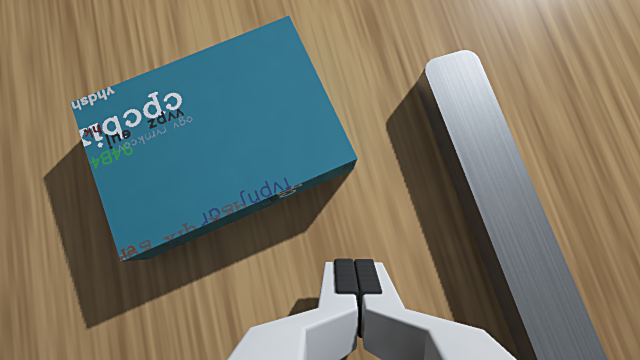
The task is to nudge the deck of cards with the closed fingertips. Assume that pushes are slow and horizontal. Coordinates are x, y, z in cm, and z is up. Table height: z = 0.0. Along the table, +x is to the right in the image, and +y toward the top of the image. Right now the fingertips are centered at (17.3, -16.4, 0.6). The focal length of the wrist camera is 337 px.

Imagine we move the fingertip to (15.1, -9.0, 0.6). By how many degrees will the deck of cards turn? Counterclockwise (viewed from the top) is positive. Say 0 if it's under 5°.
46

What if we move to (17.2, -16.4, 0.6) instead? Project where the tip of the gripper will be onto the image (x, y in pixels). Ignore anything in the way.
(352, 280)
